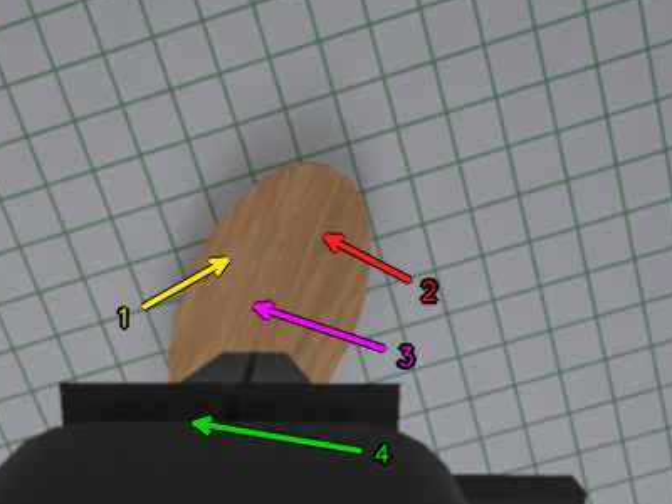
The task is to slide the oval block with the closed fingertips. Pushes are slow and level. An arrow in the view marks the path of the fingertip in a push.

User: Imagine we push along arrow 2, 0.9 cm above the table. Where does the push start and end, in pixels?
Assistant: From (409, 280) to (326, 237)

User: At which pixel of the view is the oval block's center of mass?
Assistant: (268, 310)

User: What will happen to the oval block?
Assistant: It slides, and turns counterclockwise by about 20° (seen from above).
